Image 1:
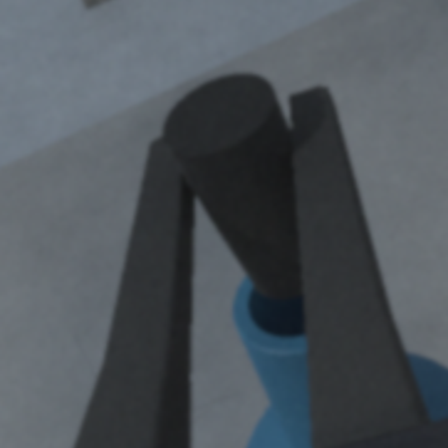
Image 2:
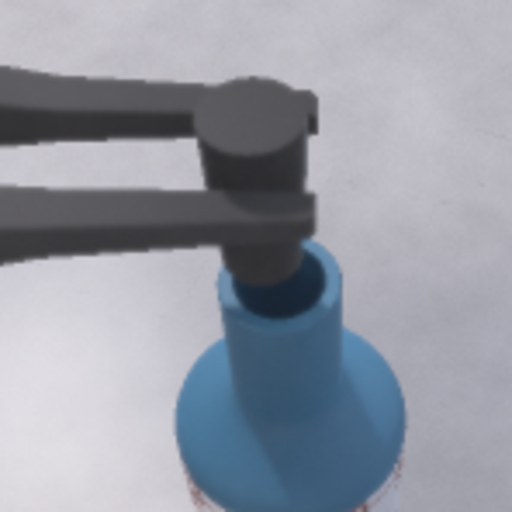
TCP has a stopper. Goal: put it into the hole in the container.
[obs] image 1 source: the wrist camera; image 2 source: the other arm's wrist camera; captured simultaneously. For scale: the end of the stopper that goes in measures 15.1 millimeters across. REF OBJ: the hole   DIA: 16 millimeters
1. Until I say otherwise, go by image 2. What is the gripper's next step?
Tilt the stopper's top 4° toward the viewer, pivoting on its leading end. Shift the stopper 2.5 mm to the right and 1.2 mm away from the viewer. Then guide it straight in.

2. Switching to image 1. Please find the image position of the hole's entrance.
[298, 293]

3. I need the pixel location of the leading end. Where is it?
[292, 262]

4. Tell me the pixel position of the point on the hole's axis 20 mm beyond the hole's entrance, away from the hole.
[259, 197]

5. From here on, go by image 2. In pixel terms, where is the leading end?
[262, 255]

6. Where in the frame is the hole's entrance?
[279, 280]

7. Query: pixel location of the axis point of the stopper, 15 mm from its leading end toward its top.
[256, 187]

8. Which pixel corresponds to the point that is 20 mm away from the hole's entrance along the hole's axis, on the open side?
[273, 201]

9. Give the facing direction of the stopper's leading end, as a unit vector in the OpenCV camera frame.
[0.02, 0.56, 0.83]

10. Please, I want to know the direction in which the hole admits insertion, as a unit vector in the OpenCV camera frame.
[0.02, 0.51, 0.86]

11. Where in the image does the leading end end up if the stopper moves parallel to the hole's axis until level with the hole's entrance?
[265, 287]

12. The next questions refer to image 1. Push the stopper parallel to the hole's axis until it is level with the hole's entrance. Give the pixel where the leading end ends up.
[308, 303]
